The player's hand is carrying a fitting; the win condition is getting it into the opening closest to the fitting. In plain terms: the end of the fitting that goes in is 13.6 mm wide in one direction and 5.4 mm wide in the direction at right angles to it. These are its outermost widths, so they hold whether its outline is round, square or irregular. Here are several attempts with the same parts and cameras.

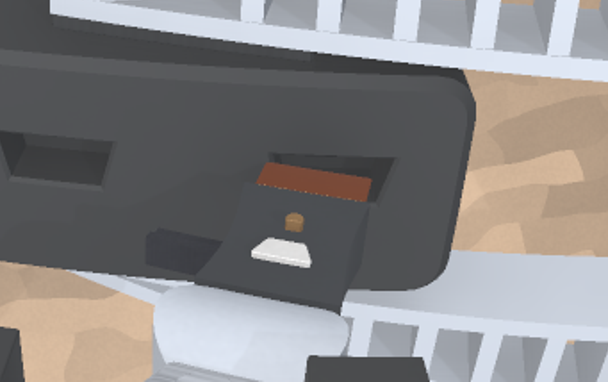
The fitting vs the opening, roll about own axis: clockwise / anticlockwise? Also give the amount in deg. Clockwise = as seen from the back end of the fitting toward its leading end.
0°
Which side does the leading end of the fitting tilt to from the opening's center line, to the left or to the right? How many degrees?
right, 12°
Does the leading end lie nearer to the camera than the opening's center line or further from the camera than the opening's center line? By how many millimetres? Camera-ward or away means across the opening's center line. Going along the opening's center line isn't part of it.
nearer, 0.4 mm
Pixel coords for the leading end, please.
(317, 187)
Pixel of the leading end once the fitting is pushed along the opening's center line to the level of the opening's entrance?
(317, 180)

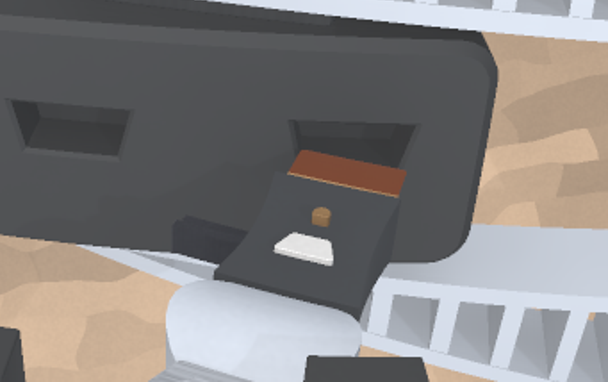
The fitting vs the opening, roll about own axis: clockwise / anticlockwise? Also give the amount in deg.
0°
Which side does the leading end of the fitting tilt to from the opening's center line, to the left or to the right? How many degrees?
right, 18°
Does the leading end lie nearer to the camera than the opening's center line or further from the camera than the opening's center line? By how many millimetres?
further, 2.1 mm
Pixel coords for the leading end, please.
(352, 176)
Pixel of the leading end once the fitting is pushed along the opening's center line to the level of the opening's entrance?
(350, 163)

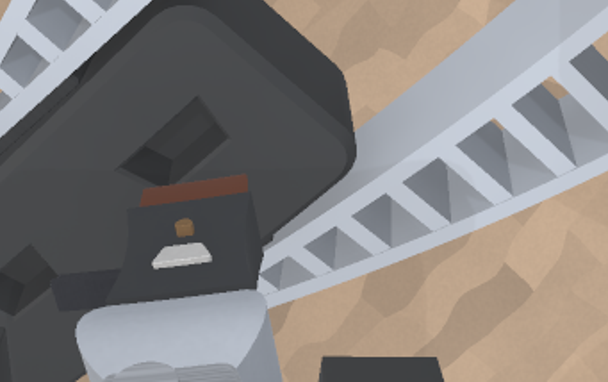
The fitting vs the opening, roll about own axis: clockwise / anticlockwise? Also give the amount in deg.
clockwise, 36°
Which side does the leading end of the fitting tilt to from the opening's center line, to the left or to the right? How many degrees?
left, 1°
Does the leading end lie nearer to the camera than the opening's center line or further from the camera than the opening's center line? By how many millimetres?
further, 2.6 mm
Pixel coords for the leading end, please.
(199, 198)
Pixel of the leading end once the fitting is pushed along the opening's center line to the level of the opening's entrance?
(202, 171)

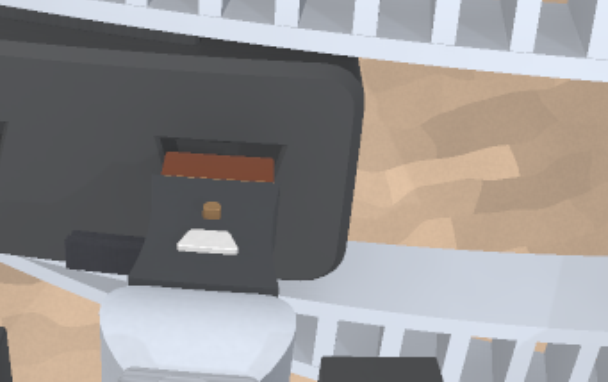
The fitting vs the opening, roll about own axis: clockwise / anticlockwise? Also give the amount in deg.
0°
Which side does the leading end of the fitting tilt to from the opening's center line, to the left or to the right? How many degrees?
0°
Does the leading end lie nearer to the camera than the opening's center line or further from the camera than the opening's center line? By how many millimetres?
0.0 mm
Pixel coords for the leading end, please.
(219, 171)
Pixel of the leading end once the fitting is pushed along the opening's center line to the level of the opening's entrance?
(219, 167)

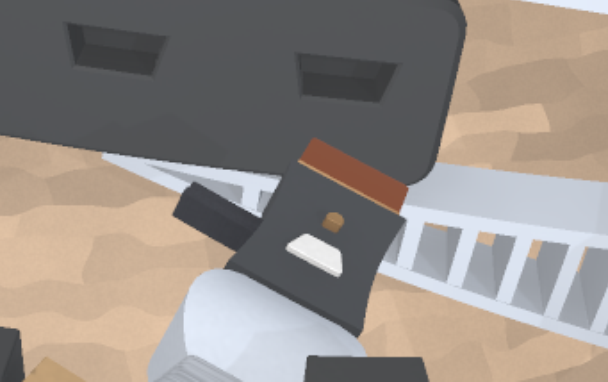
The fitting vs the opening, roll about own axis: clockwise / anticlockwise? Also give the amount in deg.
clockwise, 15°
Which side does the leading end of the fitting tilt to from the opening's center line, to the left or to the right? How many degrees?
right, 19°
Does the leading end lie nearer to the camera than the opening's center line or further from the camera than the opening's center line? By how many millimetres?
nearer, 2.5 mm
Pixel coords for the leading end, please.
(353, 176)
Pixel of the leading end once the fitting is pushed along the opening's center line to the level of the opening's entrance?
(339, 67)

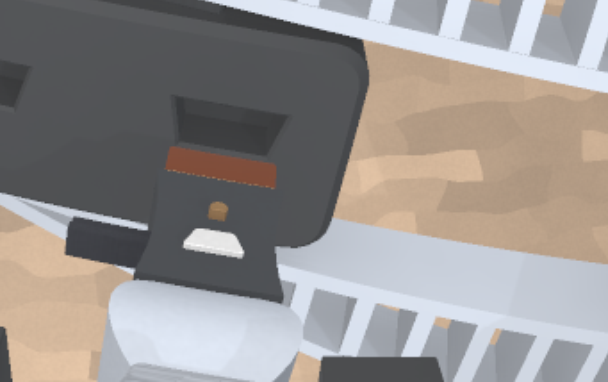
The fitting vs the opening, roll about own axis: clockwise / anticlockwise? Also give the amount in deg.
0°
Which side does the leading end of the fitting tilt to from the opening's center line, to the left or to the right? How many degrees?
0°
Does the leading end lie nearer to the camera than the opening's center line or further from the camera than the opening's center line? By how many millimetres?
further, 0.1 mm
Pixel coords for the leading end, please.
(219, 171)
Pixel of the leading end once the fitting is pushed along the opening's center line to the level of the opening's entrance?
(224, 130)
